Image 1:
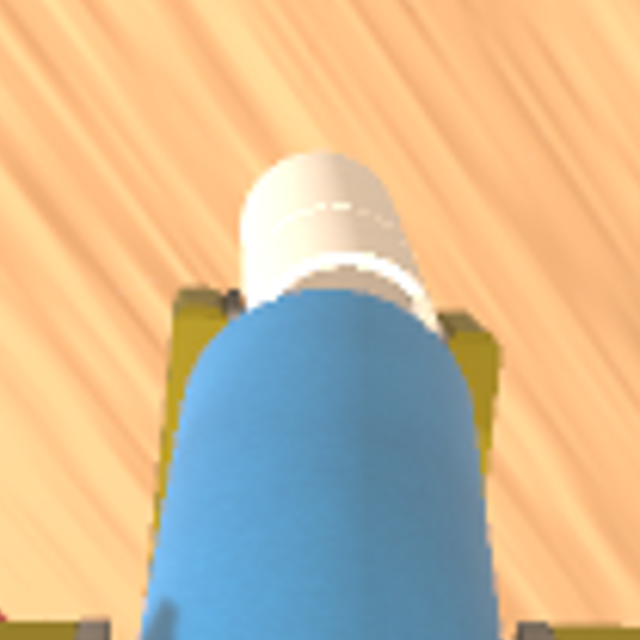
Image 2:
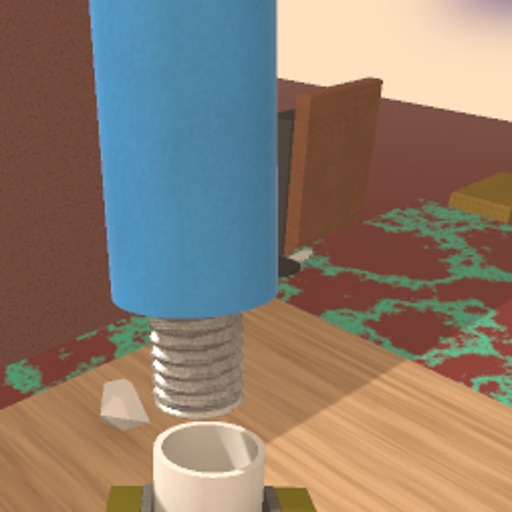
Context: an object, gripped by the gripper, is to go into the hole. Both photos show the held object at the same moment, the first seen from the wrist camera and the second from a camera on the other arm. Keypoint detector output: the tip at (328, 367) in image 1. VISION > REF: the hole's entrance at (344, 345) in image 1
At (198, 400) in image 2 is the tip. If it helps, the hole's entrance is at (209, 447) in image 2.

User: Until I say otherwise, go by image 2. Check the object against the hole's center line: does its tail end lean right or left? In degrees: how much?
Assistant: left, 4 degrees
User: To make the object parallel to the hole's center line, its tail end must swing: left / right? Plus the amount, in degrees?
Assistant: right, 4 degrees
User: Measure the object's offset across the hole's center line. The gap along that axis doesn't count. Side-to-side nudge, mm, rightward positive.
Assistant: 2 mm
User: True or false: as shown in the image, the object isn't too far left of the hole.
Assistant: False
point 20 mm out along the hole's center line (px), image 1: (357, 406)
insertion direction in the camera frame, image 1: [-0.02, -0.26, 0.97]
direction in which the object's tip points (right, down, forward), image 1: [0.04, -0.26, 0.97]
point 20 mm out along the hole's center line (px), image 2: (213, 343)
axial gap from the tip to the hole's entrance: 9 mm
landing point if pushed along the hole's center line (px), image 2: (197, 446)
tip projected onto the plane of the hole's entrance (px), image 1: (323, 340)
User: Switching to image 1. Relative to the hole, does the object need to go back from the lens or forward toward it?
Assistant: Back from the lens, 1 mm.
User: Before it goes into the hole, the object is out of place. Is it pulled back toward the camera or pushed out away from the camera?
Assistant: Pulled back
